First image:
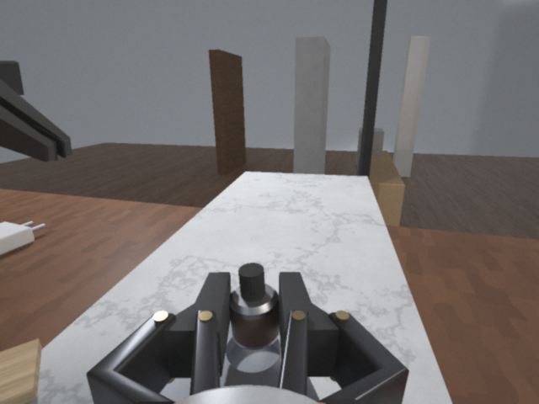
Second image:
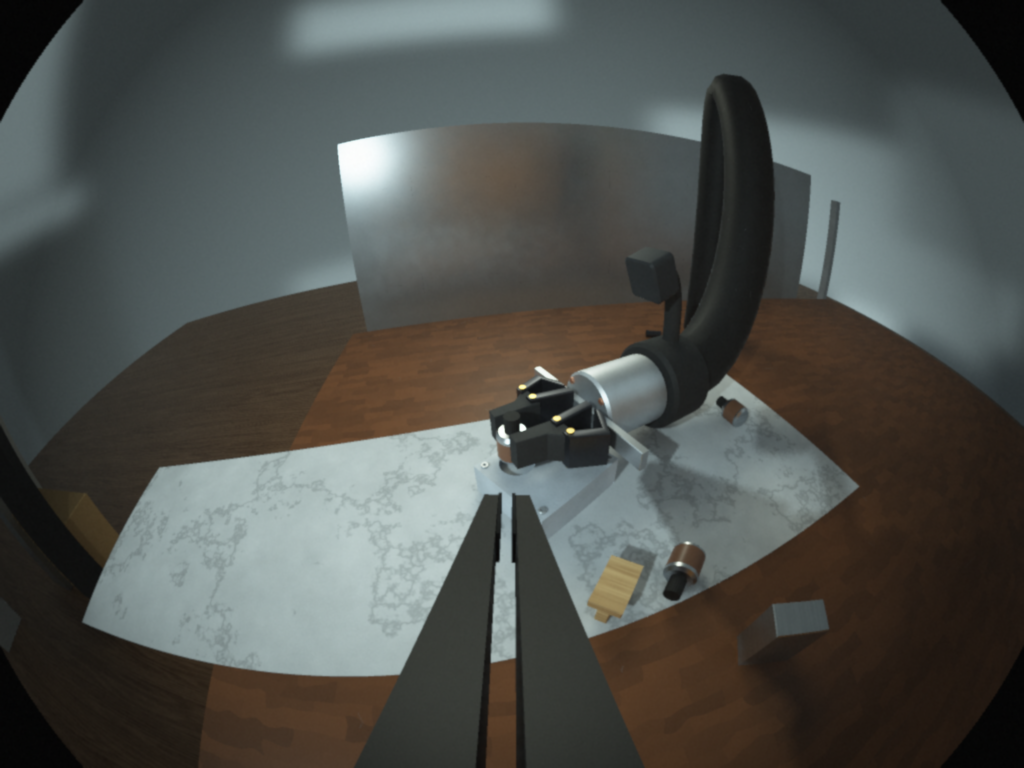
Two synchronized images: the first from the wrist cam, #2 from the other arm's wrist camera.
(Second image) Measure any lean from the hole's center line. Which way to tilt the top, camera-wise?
Away from the camera.
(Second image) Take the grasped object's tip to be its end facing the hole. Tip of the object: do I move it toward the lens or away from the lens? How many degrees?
Toward the lens, 2°
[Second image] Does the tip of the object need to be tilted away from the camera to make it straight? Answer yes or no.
no
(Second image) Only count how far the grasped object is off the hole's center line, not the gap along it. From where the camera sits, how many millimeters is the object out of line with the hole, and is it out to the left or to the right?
2.1 mm, to the left
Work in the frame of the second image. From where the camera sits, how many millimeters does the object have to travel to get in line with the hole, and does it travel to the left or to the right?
2.1 mm, to the right
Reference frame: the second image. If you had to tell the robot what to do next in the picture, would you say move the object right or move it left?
I'd say move it right.
